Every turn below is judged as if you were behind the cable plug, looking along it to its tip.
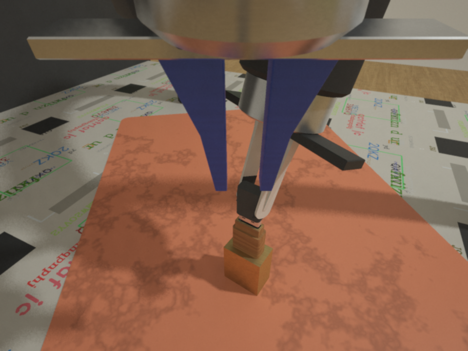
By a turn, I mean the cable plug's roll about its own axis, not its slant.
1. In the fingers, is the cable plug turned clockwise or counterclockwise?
Counterclockwise
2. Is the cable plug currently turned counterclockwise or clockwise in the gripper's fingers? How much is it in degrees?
24° counterclockwise
